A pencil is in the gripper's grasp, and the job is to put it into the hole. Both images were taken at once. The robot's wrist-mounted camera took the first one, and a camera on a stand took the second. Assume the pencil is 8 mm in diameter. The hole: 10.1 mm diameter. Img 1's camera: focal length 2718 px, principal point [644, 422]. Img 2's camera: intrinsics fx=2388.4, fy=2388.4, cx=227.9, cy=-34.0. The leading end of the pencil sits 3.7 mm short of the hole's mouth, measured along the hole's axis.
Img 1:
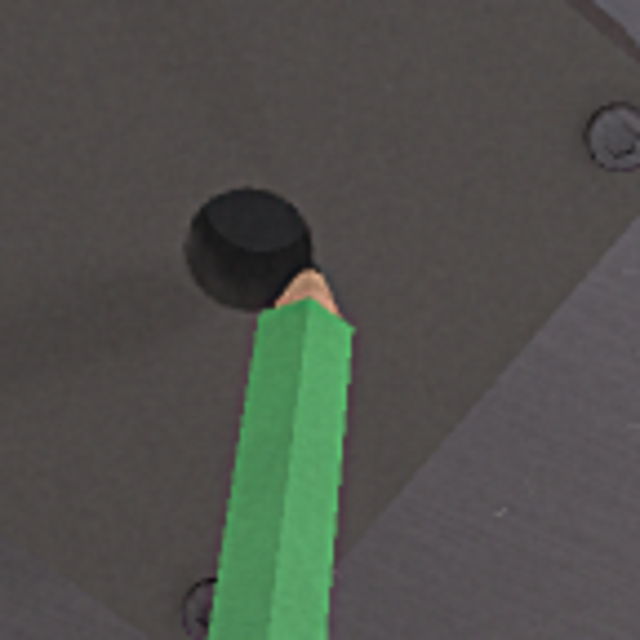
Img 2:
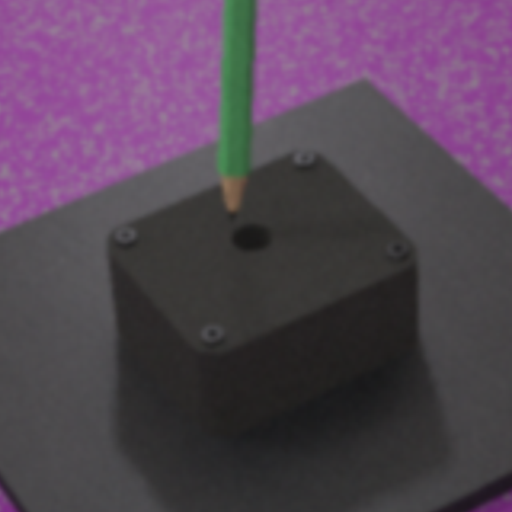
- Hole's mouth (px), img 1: [248, 250]
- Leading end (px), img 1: [311, 267]
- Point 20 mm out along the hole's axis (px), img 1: [235, 310]
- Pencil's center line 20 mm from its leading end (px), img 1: [297, 380]
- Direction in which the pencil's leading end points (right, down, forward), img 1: [-0.06, -0.46, 0.88]
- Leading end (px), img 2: [232, 220]
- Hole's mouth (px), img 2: [252, 237]
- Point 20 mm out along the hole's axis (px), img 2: [247, 174]
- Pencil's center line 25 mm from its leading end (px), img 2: [235, 131]
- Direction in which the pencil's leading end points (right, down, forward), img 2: [-0.03, 0.91, 0.41]
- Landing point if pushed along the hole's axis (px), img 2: [233, 232]
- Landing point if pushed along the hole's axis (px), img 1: [313, 256]
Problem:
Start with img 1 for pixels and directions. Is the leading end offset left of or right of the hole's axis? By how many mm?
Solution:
5.1 mm right
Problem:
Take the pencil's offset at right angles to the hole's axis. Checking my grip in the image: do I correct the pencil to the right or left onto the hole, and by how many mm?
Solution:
Left, 5.1 mm
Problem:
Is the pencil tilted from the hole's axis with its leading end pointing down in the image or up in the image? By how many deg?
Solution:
11.3° up
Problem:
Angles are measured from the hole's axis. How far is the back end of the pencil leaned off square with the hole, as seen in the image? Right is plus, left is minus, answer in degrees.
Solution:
-1.8°
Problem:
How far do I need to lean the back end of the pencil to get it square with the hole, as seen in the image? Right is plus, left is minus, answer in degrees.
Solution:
1.8°
